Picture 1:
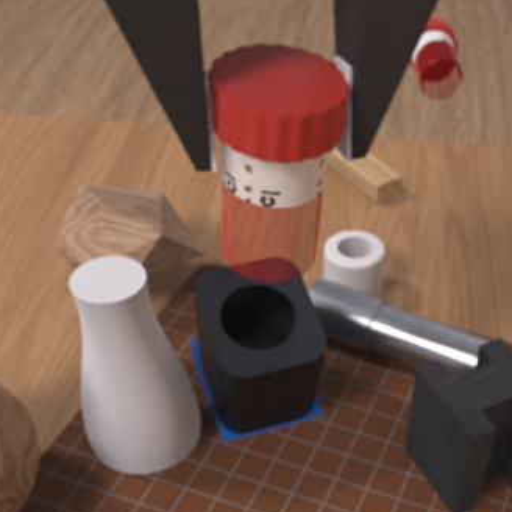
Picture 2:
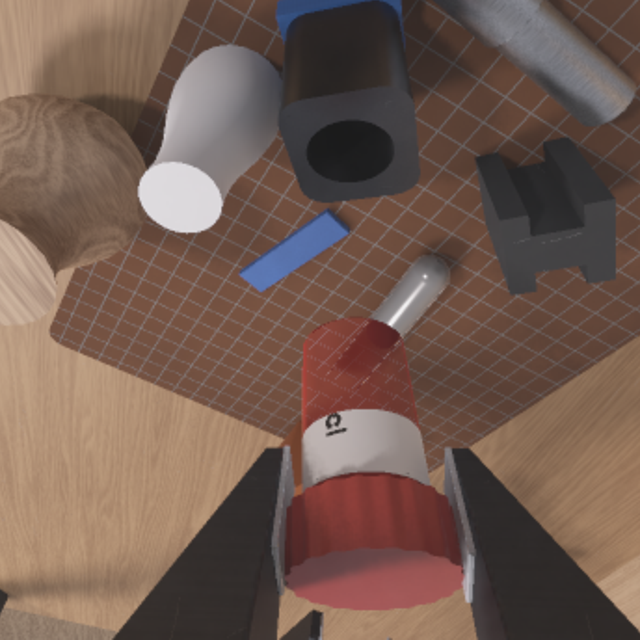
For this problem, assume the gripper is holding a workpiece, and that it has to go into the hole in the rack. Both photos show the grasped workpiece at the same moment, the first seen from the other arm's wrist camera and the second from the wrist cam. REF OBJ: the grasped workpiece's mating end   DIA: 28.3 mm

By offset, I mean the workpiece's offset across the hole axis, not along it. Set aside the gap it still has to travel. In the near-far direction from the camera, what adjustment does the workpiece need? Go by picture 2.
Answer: Move it nearer the camera.
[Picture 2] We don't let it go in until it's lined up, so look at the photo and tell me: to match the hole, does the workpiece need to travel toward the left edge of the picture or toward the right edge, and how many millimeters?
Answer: Toward the right edge, 1.6 mm
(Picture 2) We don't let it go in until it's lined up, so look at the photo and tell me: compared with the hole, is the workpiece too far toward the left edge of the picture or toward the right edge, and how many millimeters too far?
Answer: Toward the left edge, 1.6 mm
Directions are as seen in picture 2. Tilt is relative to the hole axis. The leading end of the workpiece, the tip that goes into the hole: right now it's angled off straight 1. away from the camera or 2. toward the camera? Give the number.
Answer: 1
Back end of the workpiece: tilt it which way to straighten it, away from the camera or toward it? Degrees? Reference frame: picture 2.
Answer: Away from the camera, 13°
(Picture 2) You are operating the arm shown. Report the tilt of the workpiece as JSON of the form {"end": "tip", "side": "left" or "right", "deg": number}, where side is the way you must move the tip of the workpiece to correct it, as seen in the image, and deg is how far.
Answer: {"end": "tip", "side": "right", "deg": 3}
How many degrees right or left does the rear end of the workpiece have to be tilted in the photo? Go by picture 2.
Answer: 3° left.
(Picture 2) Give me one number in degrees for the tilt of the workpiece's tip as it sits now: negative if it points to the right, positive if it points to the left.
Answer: +3°
